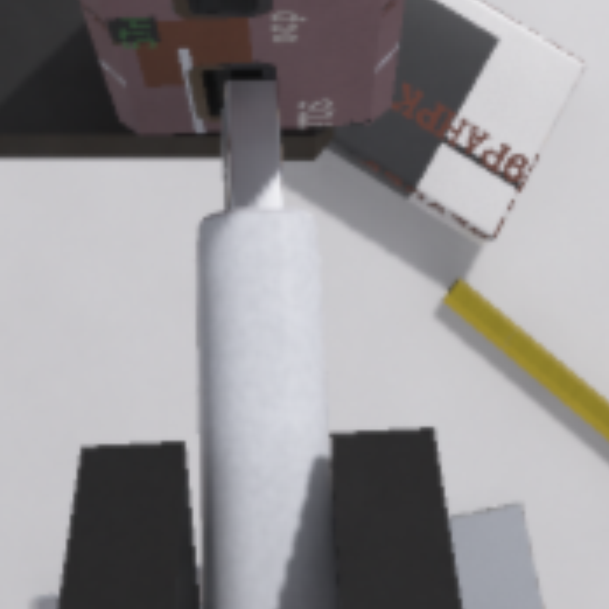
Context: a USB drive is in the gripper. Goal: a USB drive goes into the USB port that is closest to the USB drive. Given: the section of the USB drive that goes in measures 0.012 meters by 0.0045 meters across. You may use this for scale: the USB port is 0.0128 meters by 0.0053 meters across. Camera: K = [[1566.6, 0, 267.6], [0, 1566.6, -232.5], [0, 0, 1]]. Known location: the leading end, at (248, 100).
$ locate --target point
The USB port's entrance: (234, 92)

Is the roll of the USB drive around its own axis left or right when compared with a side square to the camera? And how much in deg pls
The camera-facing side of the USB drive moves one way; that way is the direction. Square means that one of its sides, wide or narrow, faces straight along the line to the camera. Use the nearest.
4 degrees right
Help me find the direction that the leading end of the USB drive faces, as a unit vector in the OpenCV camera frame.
[-0.04, -0.86, 0.51]
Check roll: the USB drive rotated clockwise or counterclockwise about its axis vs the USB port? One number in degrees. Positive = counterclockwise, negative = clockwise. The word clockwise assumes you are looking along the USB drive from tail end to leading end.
-5
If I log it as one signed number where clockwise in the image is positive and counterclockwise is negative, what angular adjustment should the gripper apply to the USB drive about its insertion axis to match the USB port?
-5°
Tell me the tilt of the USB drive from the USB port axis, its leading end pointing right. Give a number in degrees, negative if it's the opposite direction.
0
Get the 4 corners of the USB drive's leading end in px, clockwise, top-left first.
(226, 78), (277, 77), (269, 121), (221, 122)
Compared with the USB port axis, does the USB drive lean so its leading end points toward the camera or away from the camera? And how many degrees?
0 degrees
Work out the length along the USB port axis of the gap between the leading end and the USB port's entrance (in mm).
0
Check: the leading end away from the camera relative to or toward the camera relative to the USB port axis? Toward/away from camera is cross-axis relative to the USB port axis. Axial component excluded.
Away
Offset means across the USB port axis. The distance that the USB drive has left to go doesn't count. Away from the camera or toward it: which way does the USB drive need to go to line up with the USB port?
toward
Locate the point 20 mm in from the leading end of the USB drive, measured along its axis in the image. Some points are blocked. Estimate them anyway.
(257, 332)
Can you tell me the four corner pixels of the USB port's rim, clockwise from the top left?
(200, 69), (262, 66), (266, 114), (209, 117)
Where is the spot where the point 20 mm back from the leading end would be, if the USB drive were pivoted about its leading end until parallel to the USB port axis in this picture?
(257, 332)
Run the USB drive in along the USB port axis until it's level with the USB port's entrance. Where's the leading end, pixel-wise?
(248, 98)
